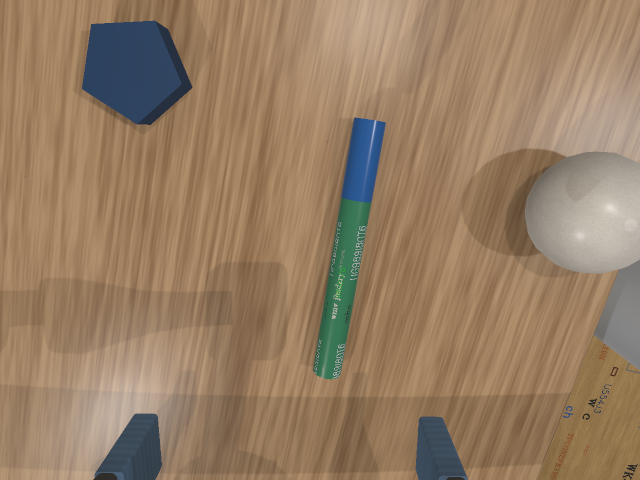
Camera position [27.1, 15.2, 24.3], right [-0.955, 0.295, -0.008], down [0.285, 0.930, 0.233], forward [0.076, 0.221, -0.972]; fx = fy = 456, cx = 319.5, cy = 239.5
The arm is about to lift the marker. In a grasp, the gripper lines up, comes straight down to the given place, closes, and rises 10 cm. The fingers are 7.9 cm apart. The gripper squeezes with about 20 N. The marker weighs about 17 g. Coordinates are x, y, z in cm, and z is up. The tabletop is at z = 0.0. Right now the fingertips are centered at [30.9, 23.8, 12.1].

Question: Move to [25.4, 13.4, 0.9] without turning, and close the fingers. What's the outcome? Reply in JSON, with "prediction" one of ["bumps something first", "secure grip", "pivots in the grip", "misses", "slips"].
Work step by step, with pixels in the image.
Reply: Open fingertips: [265, 82] and [427, 83]
Their height above the table: 0.9 cm
Way in: clear.
Between the pads: nothing. They close 0.8 cm to the side of it.
Answer: {"prediction": "misses"}

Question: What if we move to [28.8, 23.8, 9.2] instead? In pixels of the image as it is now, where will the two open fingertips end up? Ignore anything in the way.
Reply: [239, 374] and [455, 377]

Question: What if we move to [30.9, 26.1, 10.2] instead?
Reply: [202, 460] and [422, 462]

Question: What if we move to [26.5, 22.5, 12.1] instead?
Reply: [281, 368] and [549, 371]

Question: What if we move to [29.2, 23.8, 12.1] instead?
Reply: [210, 426] and [469, 429]

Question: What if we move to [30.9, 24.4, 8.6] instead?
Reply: [198, 393] and [402, 395]
